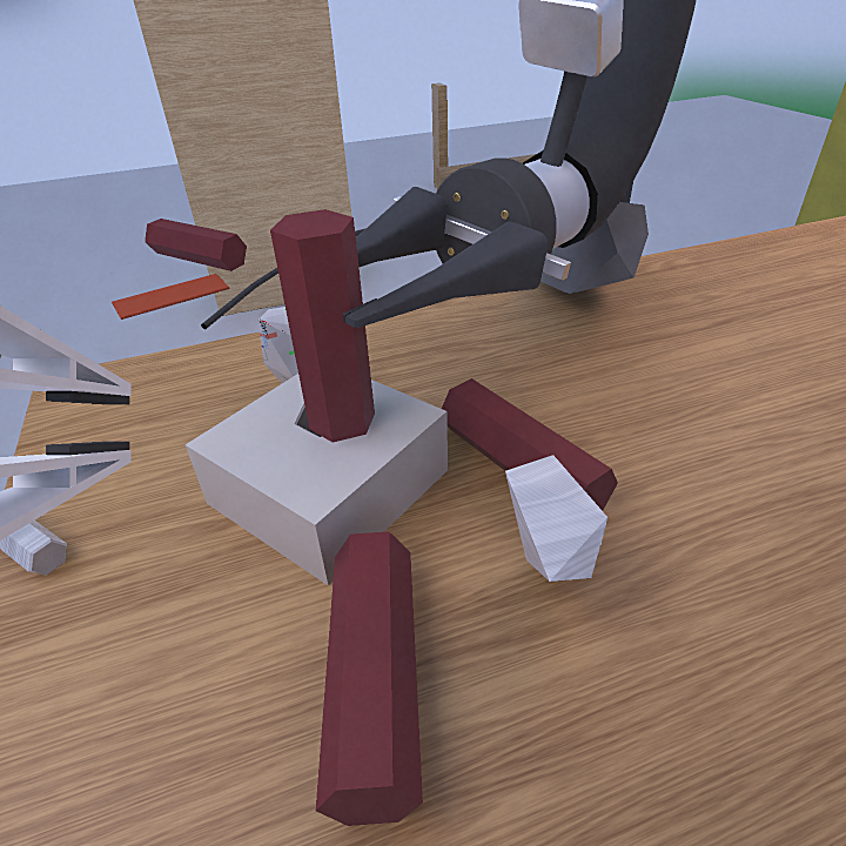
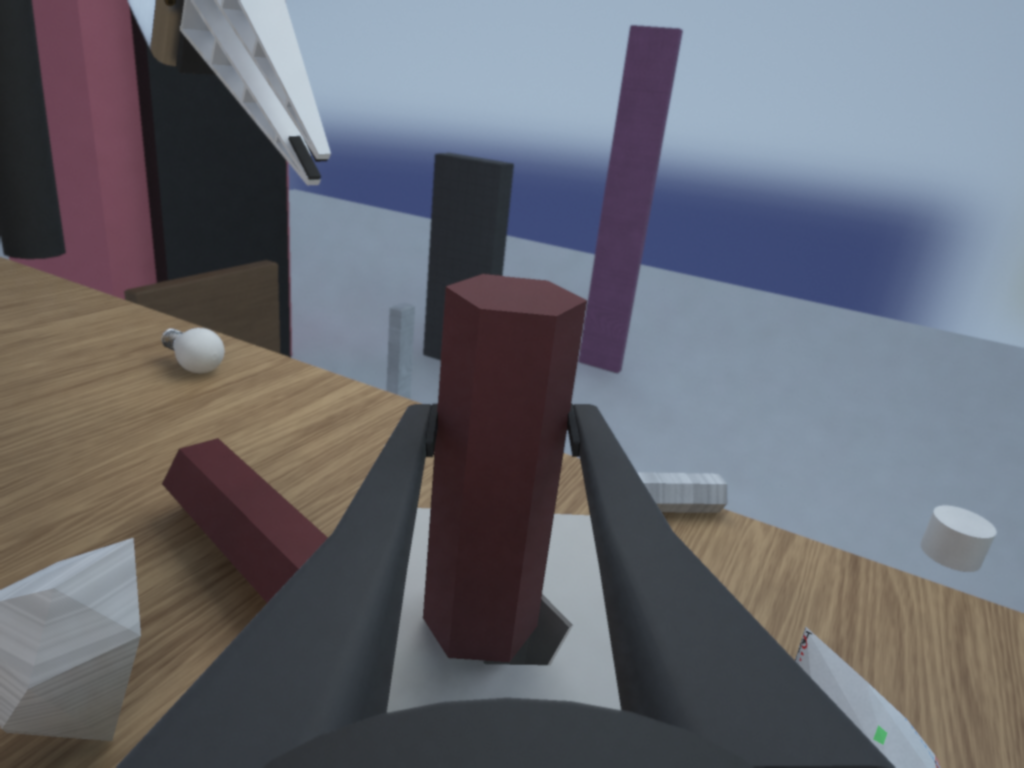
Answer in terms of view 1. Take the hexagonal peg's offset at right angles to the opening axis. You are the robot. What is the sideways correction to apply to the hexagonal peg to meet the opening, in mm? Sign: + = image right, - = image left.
-6.7 mm
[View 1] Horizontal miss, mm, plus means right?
6.7 mm
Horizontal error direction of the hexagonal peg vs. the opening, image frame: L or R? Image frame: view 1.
R
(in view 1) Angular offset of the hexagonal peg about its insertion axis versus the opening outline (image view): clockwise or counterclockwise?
clockwise
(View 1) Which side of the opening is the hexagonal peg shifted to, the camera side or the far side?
The camera side, 8.0 mm.
